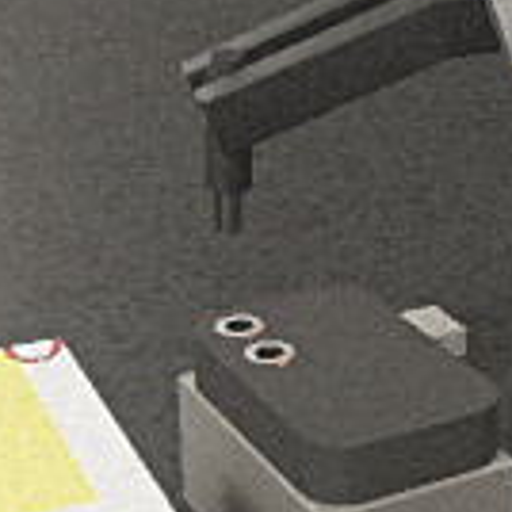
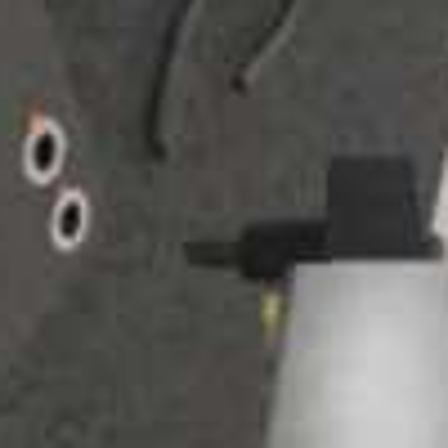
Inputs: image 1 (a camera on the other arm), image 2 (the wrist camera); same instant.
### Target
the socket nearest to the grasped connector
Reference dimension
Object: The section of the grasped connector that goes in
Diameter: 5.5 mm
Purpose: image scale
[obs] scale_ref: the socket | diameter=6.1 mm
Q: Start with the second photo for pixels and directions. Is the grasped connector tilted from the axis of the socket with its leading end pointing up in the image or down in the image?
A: down
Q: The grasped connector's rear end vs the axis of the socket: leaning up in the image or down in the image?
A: up
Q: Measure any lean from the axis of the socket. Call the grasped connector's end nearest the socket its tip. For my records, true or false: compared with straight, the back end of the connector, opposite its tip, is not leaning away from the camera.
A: True
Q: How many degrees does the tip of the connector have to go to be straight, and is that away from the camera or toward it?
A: 5°, toward the camera
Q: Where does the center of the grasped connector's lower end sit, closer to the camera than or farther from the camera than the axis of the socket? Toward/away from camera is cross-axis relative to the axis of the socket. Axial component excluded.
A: farther
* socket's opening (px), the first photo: [239, 325]
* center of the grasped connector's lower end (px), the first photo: [228, 230]
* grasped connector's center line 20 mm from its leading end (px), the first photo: [227, 144]
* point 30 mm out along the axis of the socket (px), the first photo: [234, 190]
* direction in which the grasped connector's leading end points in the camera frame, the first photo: [-0.03, 0.83, 0.55]
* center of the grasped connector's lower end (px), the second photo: [189, 249]
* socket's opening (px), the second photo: [70, 220]
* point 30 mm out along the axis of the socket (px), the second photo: [239, 256]
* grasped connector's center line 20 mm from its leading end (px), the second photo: [309, 253]
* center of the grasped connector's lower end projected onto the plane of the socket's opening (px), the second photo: [76, 224]
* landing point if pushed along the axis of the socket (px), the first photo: [231, 323]
